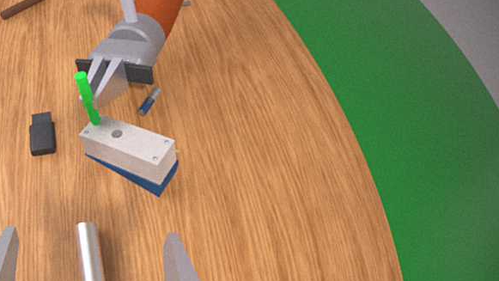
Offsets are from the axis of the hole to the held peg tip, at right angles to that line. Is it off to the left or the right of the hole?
left
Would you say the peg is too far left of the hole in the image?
Yes
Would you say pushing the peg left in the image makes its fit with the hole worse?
Yes
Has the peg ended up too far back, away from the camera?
Yes
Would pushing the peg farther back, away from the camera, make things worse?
Yes
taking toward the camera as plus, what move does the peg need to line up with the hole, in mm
+22.4 mm
